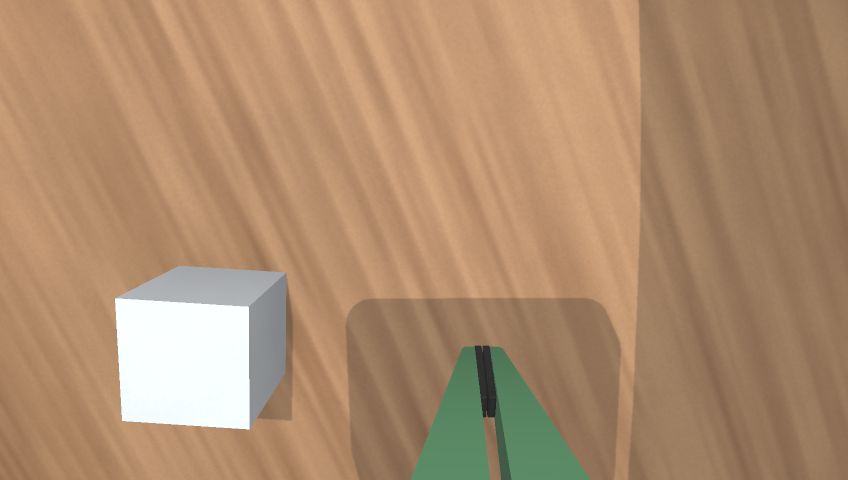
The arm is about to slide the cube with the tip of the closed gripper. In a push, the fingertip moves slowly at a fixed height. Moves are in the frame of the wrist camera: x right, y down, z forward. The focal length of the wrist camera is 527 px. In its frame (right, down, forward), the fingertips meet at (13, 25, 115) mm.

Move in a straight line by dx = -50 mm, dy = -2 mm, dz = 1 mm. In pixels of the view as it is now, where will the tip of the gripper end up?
(255, 343)

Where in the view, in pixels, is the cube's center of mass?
(211, 340)

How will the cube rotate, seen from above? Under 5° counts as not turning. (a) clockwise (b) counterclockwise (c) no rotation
c
